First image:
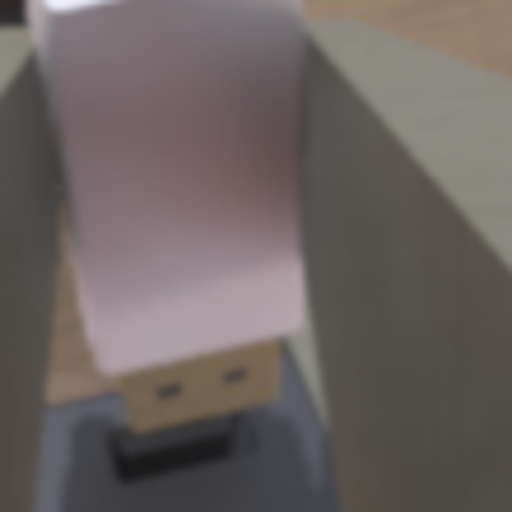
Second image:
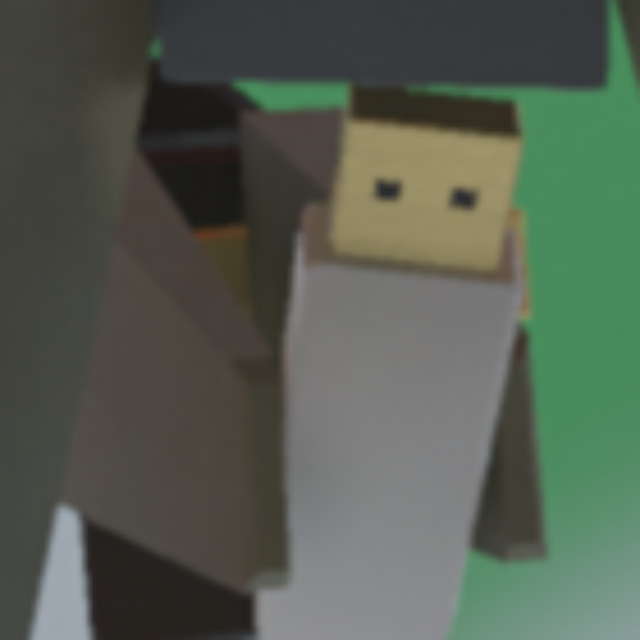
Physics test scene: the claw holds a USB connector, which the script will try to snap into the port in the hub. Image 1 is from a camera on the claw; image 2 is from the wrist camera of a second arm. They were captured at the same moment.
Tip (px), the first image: (197, 394)
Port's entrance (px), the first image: (182, 440)
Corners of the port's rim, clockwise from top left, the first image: (99, 430), (242, 396), (264, 450), (119, 485)
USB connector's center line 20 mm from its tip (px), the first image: (185, 258)
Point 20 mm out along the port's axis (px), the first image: (215, 312)
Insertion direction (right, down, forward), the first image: [-0.03, 0.63, 0.77]
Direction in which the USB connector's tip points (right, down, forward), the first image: [0.14, 0.63, 0.76]
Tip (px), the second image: (435, 108)
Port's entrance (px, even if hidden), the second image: (417, 38)
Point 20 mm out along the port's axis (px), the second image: (426, 258)
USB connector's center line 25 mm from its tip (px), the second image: (389, 376)
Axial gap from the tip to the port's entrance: 0.50 cm
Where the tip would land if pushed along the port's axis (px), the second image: (433, 50)
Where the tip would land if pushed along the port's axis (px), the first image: (190, 423)
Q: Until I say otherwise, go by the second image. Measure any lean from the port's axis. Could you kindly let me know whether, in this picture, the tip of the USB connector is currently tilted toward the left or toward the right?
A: The tip is tilted toward the right.
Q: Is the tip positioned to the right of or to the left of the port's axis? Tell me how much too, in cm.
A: 0.11 cm right
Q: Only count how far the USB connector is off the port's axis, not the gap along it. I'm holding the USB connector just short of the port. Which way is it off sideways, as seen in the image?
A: Right.
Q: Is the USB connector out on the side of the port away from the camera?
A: No
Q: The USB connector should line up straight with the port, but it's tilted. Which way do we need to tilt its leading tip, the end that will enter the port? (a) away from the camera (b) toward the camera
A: b
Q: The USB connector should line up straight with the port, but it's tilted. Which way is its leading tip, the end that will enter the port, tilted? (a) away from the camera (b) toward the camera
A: a
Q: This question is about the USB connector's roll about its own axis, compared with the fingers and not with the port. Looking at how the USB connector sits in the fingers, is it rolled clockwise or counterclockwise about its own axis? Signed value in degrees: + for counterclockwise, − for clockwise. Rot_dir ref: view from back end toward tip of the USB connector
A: 13
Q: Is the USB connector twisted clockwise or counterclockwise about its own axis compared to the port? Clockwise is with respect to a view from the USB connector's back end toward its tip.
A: Clockwise
